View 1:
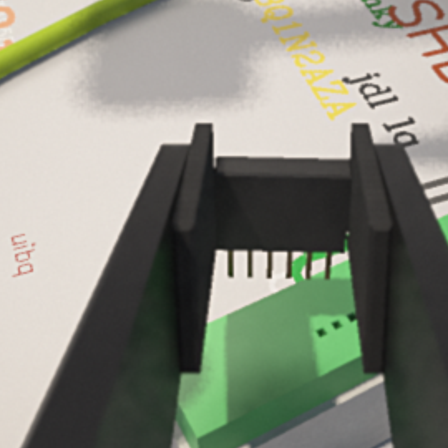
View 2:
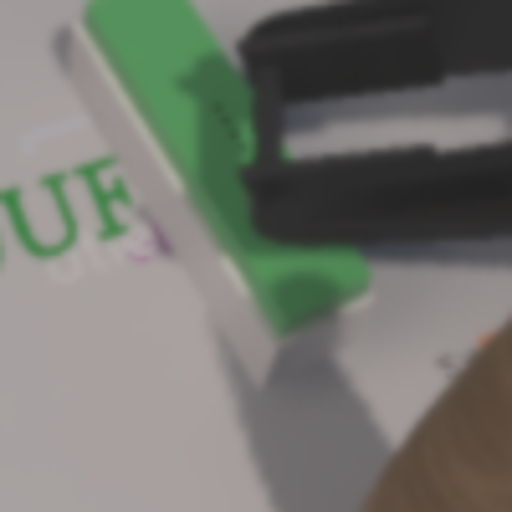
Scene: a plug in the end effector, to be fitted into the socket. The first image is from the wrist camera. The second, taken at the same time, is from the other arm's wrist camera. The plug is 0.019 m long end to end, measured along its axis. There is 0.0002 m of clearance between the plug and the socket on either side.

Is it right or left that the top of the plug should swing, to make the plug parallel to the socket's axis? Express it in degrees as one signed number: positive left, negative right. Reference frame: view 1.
0

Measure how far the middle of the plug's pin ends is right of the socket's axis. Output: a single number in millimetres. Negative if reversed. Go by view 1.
-11

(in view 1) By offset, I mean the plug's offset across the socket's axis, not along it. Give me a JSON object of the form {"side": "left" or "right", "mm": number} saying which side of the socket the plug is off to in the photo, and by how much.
{"side": "left", "mm": 11}

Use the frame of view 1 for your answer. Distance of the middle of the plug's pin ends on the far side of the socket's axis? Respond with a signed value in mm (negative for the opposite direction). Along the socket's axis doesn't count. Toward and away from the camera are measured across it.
-3

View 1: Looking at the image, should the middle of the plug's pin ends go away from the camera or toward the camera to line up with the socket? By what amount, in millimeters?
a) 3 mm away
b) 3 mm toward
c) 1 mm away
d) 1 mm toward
a

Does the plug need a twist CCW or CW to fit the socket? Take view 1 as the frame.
It needs a 30° twist CCW.

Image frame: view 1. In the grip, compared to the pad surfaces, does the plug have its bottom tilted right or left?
left

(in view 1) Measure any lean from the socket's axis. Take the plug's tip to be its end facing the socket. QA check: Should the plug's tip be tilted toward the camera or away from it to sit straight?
The tip should be tilted 5° away from the camera.

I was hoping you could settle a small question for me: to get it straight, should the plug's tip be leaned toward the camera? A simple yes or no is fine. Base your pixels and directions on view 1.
No

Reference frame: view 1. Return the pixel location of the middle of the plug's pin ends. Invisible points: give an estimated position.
(278, 276)

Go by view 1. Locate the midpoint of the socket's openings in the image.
(359, 313)

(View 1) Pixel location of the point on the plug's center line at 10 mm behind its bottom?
(281, 221)

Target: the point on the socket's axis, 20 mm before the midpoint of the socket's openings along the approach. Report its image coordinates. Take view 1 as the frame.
(371, 219)

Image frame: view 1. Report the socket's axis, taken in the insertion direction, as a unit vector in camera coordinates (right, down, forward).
[-0.02, 0.74, 0.67]

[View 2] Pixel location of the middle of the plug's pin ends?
(263, 179)

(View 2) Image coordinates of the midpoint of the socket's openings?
(240, 140)

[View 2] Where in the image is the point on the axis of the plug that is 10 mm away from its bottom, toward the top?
(266, 147)

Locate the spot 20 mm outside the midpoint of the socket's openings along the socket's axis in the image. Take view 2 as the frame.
(257, 77)

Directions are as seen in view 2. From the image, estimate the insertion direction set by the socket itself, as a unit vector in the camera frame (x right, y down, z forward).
[0.02, 0.42, 0.91]

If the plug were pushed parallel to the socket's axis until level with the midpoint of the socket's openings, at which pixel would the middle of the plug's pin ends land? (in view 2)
(254, 210)

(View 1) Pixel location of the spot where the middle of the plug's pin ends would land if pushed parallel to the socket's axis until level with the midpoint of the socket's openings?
(277, 323)
